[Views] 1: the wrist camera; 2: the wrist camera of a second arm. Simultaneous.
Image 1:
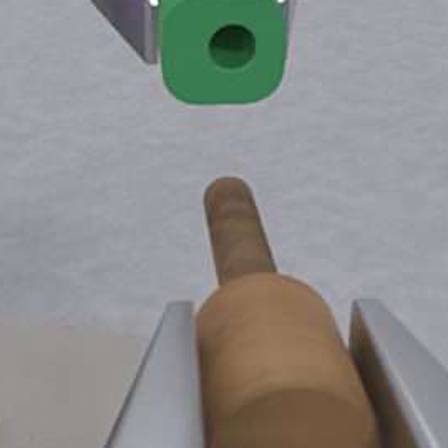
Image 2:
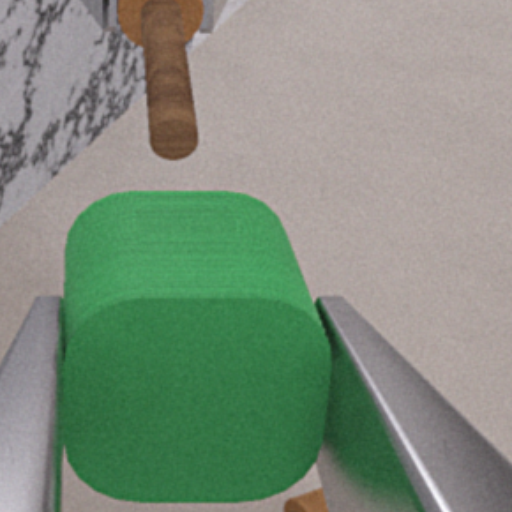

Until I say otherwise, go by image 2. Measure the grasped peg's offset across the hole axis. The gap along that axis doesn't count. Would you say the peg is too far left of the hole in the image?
No
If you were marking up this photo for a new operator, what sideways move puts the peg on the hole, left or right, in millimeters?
Left, 5.7 mm
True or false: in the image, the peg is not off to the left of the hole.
True
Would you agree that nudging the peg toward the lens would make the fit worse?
No
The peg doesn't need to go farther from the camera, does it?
No, it doesn't.
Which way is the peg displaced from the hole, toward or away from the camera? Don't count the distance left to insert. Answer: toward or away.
away
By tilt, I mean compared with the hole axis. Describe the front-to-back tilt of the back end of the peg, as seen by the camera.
Leaning toward the camera
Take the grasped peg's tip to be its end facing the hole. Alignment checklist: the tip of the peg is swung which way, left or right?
left
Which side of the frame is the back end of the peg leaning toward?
Right
